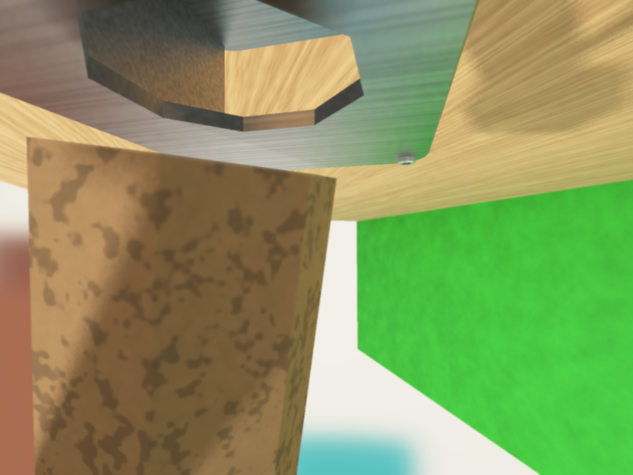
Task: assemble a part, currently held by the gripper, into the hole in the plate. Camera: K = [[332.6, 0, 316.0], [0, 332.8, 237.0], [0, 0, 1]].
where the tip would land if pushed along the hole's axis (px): [203, 81]
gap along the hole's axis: 11.0 mm
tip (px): [203, 160]
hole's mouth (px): [234, 87]
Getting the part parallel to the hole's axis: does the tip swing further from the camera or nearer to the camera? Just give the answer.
further
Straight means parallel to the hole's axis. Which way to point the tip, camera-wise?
Away from the camera.
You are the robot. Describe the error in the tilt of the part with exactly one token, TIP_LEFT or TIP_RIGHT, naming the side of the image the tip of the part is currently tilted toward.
TIP_RIGHT
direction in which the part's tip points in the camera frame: [0.13, -0.98, -0.17]
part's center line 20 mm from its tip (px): [194, 298]
